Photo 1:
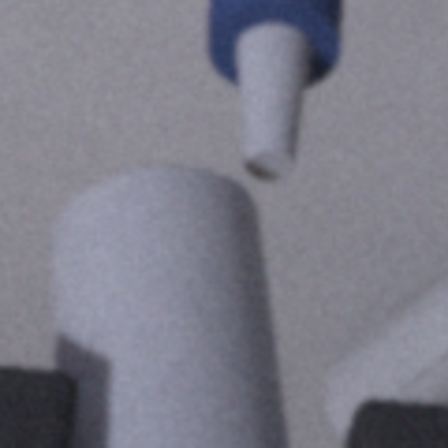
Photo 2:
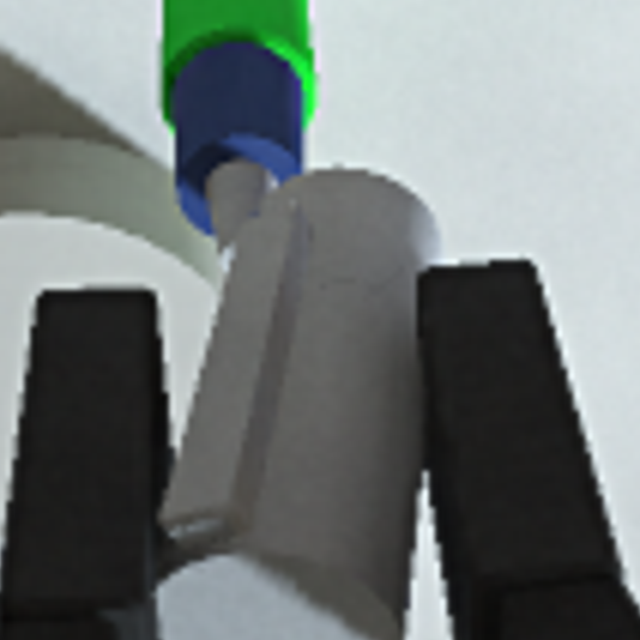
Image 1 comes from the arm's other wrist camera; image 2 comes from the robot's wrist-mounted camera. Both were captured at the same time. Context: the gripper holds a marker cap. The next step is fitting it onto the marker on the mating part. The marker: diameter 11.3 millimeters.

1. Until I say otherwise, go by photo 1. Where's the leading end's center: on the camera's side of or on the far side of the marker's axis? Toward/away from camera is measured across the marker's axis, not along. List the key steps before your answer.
Photo 1: leading end at (156, 227), marker at (269, 166)
Photo 2: leading end at (344, 246), marker at (243, 260)
Let g be the gap along the axis, d the offset away from photo 1's camera, and s the offset to the right in photo 1
s ≈ -7.5 mm
In photo 1 it looks 4.1 mm out along the axis: 0.8 g + 0.6 d + 0.02 s = 4.1
In photo 2 it looks -0.7 mm out along the axis: 0.55 g - 0.83 d + 0.09 s = -0.7
Solving: g = 3.5 mm, d = 2.4 mm
So: Far side

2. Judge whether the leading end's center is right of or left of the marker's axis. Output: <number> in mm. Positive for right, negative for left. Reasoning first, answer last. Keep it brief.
Leading end at (156, 227), marker at (269, 166)
Gap along the axis ≈ 3.6 mm
Pushed straight on, it lands at (161, 182)
Its miss has a component of 106.7 px left
Scale that way ≈ 14.2 px/mm
Offset = 106.7 / 14.2 = 7.5 mm
So: -7.5

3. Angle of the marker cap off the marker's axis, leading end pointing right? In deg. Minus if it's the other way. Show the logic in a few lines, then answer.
Leading end at (156, 227)
10 mm back along its center line: (166, 366)
If it were straight, that would be at (141, 366)
The difference has a component of 24.7 px right
At about 15.71 px/mm, that's 24.7 / 15.71 = 1.6 mm
Its tail end leans asin(1.6 / 10) = 9° that way, so its leading end points left
So: -9

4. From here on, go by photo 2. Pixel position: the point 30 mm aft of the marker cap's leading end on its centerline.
(296, 514)

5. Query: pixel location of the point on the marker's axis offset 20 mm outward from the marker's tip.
(249, 421)

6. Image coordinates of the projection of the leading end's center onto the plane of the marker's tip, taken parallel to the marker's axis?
(341, 221)

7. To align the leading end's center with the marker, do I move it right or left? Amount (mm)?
Left, 7.4 mm
